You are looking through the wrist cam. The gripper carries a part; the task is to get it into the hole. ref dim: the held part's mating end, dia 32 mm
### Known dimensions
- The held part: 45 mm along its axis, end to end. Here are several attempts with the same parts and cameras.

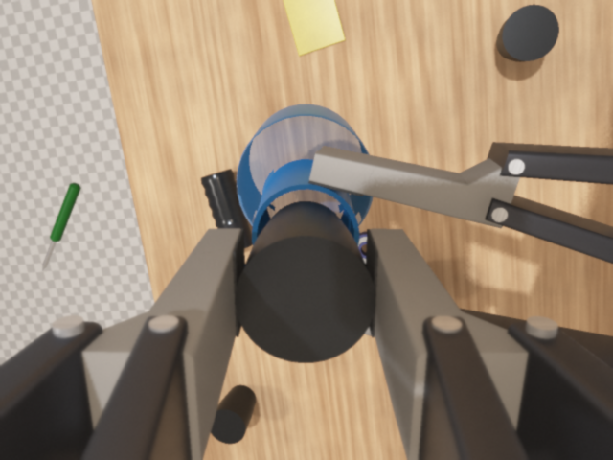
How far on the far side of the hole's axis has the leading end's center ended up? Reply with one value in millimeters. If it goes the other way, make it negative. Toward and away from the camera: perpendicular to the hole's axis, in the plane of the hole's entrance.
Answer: 0.1
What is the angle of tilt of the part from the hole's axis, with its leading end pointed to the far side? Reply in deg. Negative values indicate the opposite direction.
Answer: 0
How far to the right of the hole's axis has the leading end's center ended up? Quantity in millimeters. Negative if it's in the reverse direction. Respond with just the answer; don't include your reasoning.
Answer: -0.1
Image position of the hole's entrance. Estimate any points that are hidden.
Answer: [305, 237]

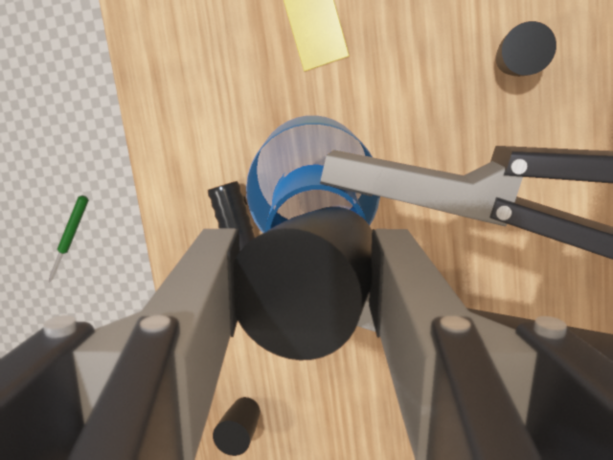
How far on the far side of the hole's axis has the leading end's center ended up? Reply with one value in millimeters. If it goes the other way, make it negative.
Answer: 1.2
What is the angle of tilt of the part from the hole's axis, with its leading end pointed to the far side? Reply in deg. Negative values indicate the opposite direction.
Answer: 4
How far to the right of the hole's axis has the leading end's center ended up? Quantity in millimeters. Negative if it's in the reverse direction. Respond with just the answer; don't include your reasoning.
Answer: 5.7
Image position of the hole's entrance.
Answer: [316, 236]

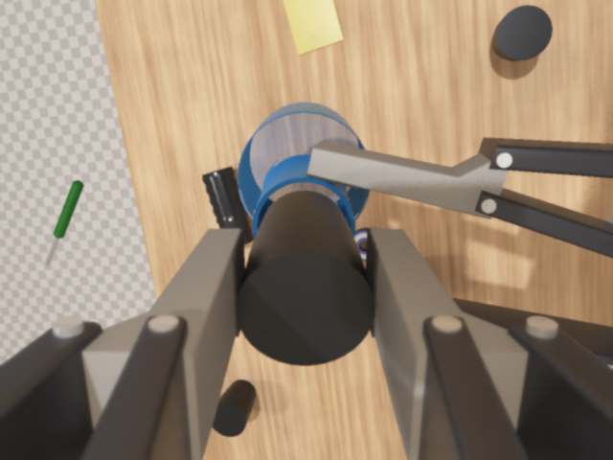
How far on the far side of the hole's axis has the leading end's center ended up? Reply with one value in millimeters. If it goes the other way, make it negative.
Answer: -3.6
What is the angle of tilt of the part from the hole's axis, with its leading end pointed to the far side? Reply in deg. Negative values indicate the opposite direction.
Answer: -9
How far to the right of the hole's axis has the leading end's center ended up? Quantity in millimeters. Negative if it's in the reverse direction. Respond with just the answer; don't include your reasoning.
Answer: 0.0
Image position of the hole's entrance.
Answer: [304, 228]

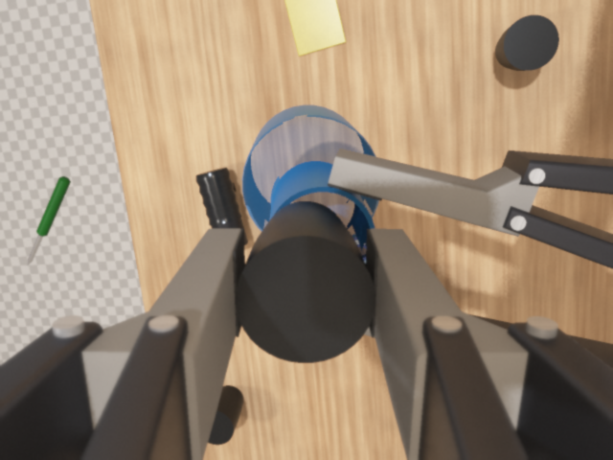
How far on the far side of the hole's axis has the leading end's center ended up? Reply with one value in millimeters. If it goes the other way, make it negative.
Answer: -1.2
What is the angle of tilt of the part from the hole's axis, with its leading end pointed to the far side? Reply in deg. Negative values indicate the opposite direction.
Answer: 0
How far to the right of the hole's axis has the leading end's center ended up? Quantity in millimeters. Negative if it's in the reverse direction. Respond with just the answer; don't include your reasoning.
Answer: -5.4
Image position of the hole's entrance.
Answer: [321, 240]

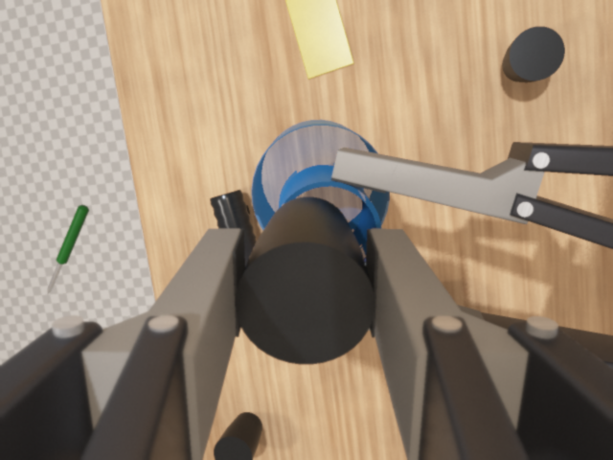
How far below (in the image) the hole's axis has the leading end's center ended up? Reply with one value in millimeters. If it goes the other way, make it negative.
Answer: -0.4
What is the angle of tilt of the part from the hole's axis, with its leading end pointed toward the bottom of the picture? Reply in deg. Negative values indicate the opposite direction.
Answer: -8
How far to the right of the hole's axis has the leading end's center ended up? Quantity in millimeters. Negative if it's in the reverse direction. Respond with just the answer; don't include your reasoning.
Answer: -6.2
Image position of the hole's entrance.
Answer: [327, 235]

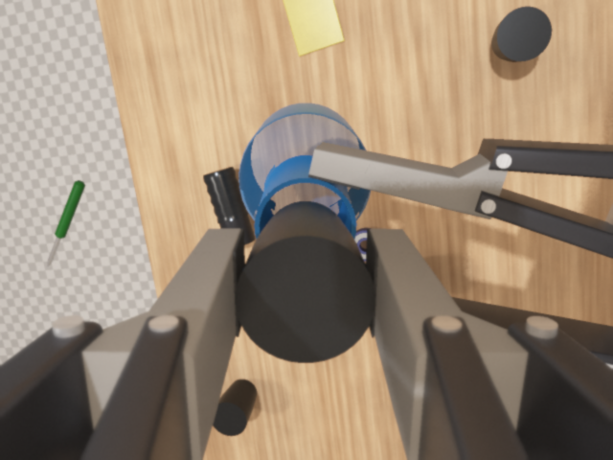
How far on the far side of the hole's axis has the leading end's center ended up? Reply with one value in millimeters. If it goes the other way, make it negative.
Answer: 0.0
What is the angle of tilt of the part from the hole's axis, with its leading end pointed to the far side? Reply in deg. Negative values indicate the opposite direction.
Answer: 0
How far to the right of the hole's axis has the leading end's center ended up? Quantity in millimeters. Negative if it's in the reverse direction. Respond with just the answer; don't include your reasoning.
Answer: 0.0
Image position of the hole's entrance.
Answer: [305, 228]

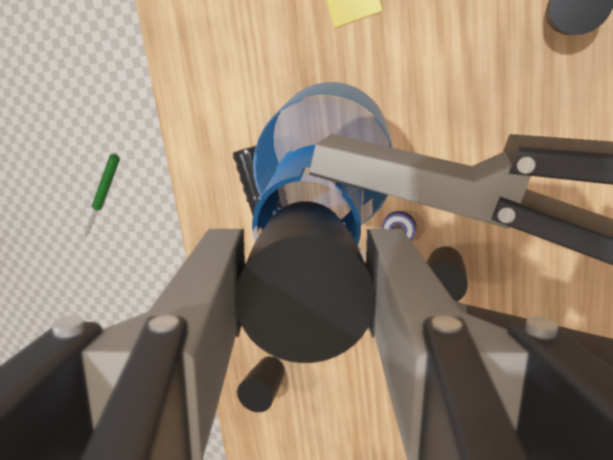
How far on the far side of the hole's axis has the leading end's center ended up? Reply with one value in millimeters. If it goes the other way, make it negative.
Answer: 3.3
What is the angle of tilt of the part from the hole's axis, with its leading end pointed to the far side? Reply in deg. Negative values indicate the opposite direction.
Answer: 5
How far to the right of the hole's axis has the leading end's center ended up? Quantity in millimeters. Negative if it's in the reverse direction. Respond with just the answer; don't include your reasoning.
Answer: 0.9
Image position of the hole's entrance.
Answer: [305, 229]

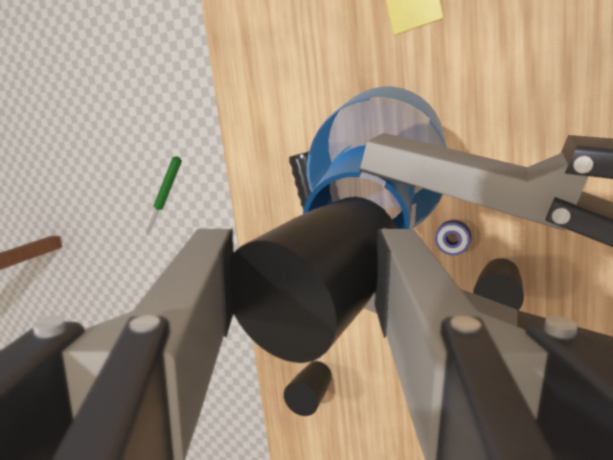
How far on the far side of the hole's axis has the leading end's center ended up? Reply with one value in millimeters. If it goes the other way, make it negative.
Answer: 0.2
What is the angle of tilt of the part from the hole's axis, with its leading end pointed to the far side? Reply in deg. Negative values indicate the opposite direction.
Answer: -10
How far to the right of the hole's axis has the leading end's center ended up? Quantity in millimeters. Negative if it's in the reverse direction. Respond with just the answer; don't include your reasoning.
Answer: 3.0
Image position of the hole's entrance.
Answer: [354, 225]
